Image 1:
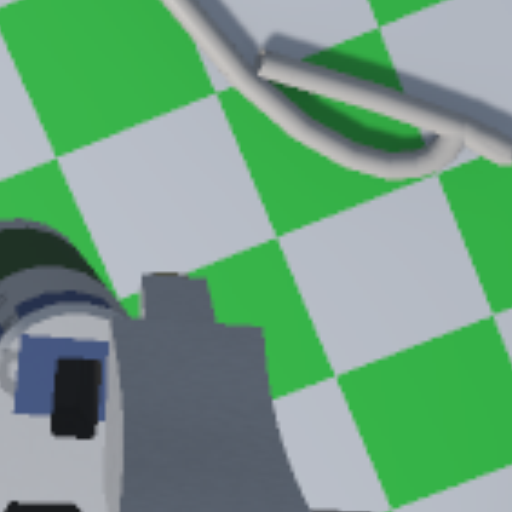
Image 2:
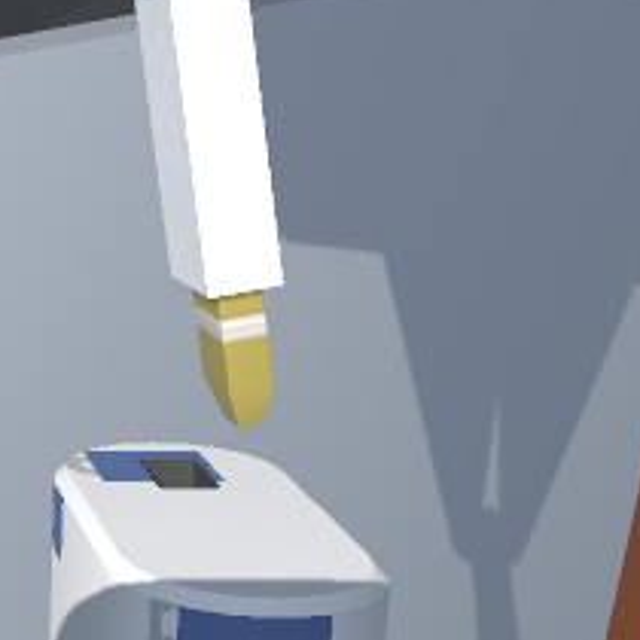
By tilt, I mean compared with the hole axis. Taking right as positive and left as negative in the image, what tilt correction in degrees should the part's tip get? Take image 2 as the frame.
-9.5°
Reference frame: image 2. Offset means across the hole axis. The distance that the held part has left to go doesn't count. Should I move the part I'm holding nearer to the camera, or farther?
I should move it nearer.
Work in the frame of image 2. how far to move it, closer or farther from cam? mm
closer, 9.4 mm
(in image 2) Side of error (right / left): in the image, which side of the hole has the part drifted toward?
Right
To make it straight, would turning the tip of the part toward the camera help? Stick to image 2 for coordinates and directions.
Yes
